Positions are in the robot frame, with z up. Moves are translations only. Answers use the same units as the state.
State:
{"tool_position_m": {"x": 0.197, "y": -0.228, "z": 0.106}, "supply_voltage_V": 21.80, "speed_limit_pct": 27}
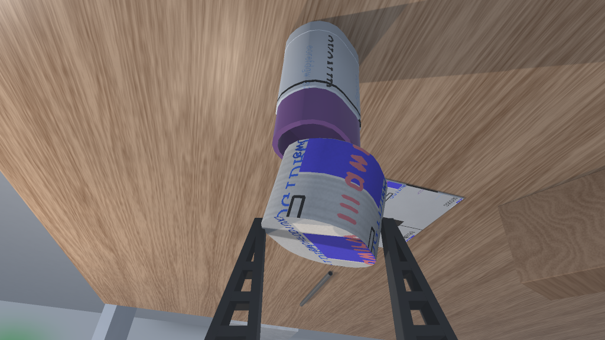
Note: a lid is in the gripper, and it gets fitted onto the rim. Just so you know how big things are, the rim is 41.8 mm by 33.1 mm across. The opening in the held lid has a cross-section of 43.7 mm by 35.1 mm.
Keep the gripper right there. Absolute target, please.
{"x": 0.197, "y": -0.228, "z": 0.106}
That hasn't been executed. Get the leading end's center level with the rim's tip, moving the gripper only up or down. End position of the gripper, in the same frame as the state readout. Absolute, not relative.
{"x": 0.197, "y": -0.228, "z": 0.091}
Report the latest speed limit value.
27%
